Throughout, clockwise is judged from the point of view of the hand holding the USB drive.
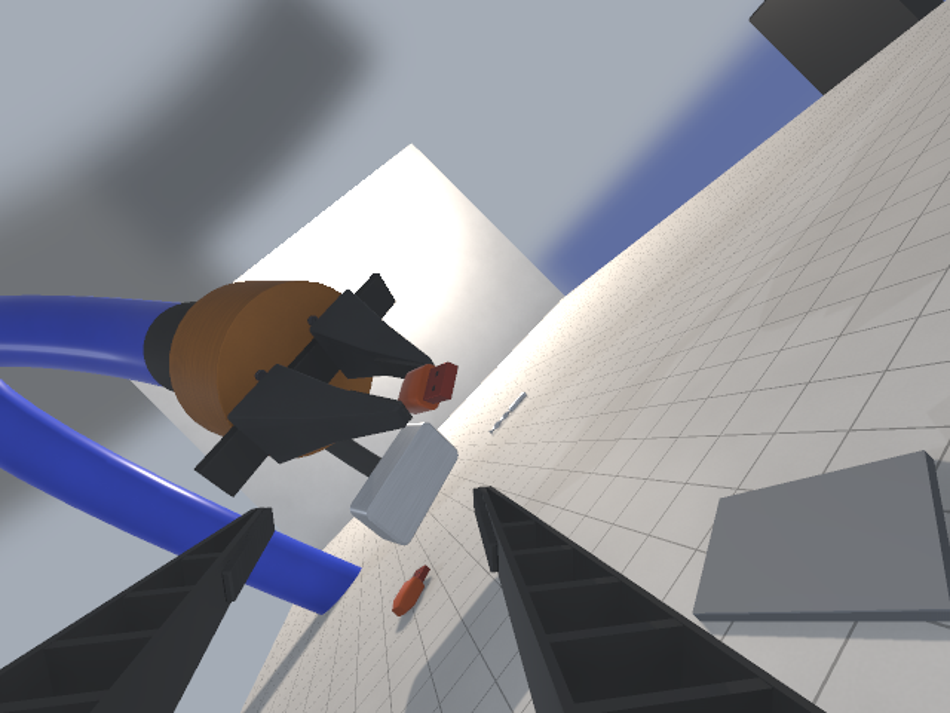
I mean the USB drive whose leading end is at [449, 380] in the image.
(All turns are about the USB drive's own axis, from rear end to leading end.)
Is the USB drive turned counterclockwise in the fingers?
no
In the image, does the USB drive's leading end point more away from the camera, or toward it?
toward
